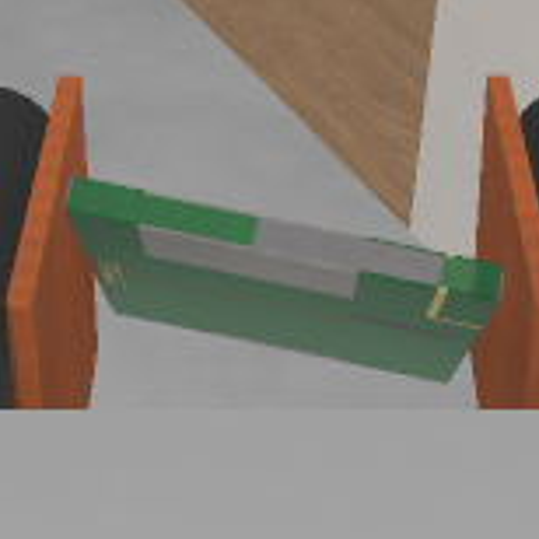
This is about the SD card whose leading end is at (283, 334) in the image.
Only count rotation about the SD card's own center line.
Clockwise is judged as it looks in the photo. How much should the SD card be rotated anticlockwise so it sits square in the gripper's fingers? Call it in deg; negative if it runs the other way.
12
